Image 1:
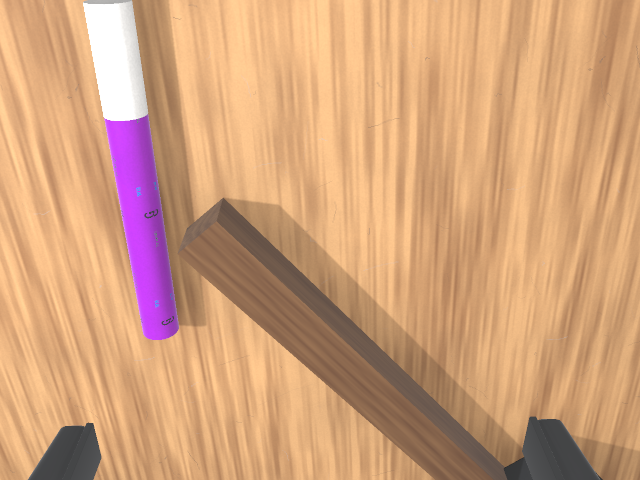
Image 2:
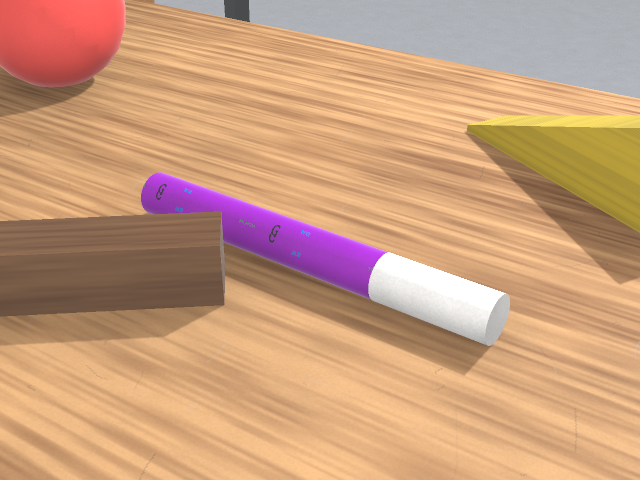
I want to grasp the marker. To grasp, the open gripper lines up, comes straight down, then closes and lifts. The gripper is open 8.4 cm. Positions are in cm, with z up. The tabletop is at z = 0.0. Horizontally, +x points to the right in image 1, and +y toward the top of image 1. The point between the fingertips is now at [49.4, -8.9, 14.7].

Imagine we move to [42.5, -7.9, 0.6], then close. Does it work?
Yes.

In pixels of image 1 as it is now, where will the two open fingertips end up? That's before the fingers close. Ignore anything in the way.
[23, 144] and [240, 143]

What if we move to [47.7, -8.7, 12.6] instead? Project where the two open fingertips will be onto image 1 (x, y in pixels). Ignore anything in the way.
[45, 361] and [421, 356]

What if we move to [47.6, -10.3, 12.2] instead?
[63, 405] and [410, 401]

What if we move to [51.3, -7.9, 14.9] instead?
[183, 407] and [634, 401]
